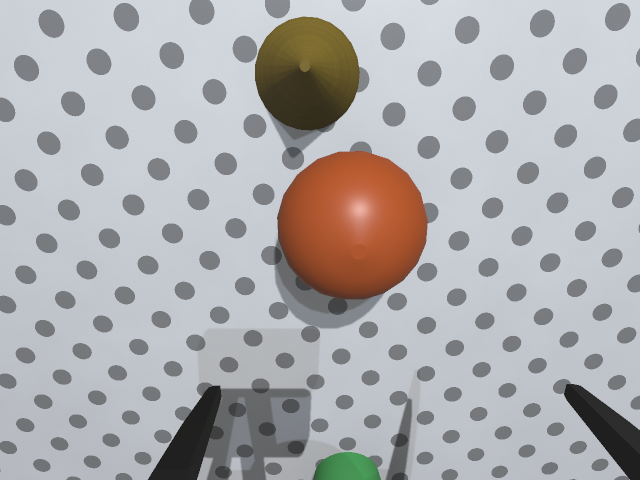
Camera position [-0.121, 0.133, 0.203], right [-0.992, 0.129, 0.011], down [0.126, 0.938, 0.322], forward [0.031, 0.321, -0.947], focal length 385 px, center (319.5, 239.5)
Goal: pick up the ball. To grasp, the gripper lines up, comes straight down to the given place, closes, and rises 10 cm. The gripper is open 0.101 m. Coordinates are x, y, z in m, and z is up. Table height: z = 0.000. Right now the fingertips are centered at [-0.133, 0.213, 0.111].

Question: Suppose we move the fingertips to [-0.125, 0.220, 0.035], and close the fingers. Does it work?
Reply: No
